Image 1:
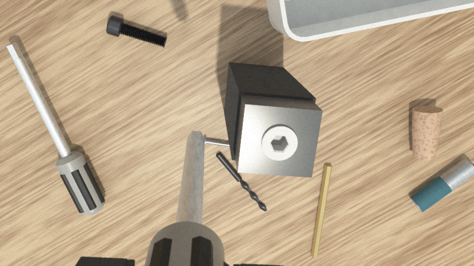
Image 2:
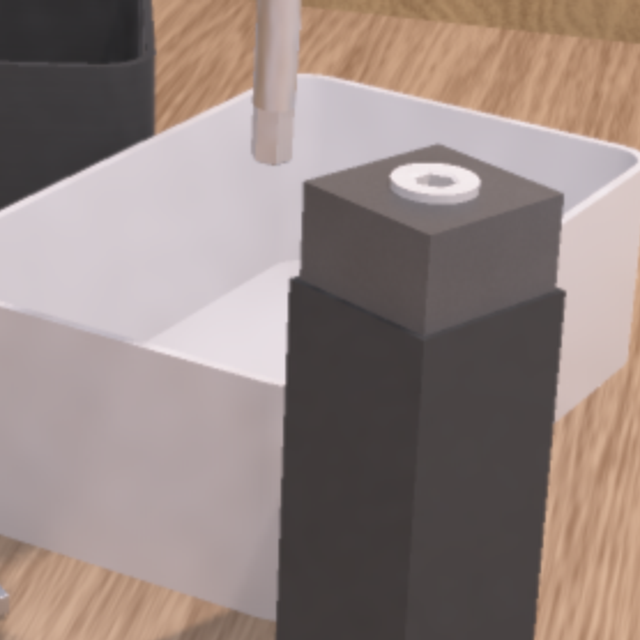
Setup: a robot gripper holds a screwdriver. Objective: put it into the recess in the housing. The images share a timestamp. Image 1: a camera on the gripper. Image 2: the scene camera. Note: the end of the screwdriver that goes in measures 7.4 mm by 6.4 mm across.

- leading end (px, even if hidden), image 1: [196, 137]
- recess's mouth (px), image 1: [279, 143]
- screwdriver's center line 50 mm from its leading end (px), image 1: [191, 191]
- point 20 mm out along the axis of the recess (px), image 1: [287, 159]
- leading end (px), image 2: [271, 158]
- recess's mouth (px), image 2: [435, 178]
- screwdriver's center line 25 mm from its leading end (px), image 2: [278, 19]
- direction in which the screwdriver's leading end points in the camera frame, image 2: [-0.10, 0.86, 0.50]
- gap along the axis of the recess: 11 mm
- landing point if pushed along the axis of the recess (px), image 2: [269, 217]
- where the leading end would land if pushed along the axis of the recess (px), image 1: [196, 130]
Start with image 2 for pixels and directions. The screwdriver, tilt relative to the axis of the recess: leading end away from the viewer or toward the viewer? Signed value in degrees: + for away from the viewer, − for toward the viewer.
+1.8
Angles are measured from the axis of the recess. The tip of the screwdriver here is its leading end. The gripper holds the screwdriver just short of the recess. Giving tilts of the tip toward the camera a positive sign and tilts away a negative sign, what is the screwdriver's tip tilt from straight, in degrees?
-1.8°
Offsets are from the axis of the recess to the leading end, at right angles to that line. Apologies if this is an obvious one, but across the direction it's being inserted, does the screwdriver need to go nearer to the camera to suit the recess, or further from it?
further
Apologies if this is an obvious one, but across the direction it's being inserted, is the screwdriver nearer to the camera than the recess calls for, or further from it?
nearer
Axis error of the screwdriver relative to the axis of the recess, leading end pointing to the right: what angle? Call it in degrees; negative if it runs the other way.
-1.1
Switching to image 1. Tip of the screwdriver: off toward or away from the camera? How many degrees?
Toward, 1.8°
